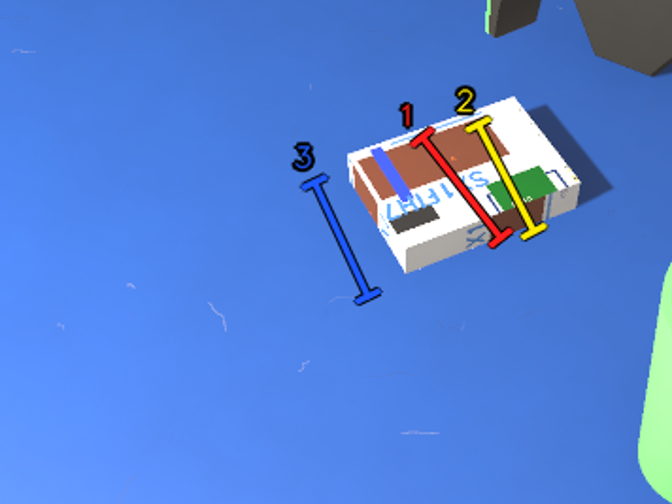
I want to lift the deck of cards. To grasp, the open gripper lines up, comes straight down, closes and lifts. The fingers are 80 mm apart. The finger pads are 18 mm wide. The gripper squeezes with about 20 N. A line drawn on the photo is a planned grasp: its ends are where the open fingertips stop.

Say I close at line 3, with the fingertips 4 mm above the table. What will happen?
The fingers miss it, and close on air.
